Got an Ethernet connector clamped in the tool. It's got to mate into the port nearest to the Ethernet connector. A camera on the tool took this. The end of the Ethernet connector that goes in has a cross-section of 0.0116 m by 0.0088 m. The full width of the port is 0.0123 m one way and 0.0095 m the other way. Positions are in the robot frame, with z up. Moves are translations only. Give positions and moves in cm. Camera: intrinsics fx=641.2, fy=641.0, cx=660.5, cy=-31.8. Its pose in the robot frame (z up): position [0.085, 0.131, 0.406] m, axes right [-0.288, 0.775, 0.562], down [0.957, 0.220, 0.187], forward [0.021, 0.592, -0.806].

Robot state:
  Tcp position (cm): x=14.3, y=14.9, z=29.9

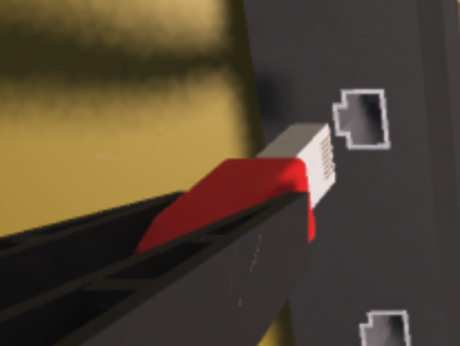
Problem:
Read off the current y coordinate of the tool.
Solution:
14.9 cm
